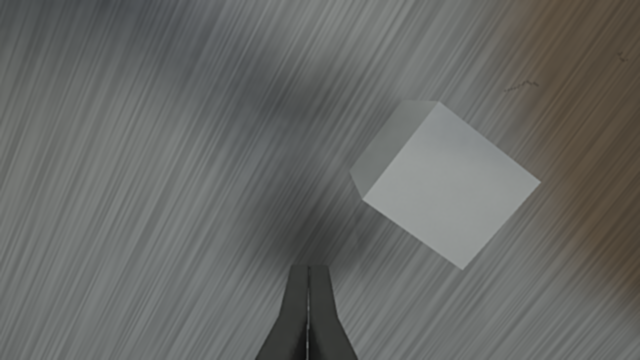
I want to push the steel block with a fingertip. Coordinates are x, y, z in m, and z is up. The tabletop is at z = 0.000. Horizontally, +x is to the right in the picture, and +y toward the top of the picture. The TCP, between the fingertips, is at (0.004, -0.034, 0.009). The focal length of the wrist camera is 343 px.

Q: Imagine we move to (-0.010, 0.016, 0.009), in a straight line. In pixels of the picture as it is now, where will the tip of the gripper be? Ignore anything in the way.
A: (258, 132)

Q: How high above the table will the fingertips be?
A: 0.009 m

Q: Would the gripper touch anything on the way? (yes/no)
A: no
